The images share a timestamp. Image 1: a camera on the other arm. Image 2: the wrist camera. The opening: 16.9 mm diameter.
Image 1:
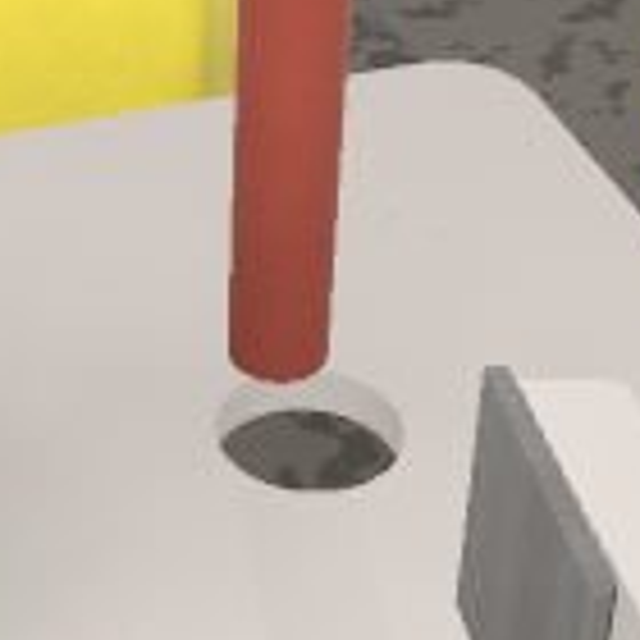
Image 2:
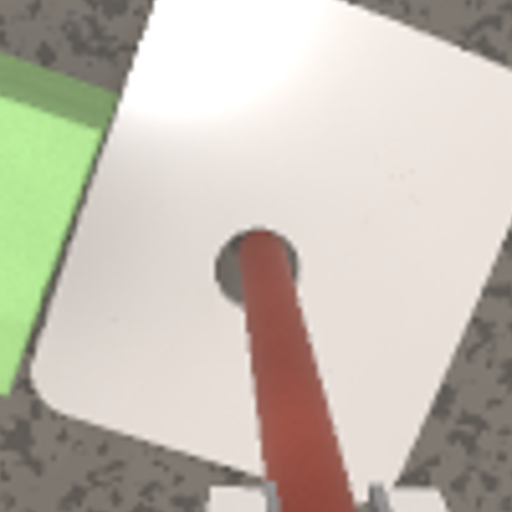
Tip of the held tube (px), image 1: (277, 350)
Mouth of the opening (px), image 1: (309, 429)
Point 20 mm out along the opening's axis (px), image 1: (322, 246)
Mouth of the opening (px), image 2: (257, 270)
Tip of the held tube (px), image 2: (261, 253)
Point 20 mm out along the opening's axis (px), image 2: (265, 297)
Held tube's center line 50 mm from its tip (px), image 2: (277, 335)
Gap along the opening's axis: 5.8 mm
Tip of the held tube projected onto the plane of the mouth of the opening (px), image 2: (259, 246)
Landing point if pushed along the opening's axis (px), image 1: (274, 400)

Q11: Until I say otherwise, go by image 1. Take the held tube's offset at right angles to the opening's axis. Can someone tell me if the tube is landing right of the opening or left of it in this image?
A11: It's landing left of it.

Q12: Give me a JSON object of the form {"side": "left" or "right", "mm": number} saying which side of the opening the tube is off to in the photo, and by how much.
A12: {"side": "left", "mm": 3.2}

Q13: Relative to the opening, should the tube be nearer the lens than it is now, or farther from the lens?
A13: Nearer

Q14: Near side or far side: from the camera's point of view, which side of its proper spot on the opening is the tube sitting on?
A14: Far side

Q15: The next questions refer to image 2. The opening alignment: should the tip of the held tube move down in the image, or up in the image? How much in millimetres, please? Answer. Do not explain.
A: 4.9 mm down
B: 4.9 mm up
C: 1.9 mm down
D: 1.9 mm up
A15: A
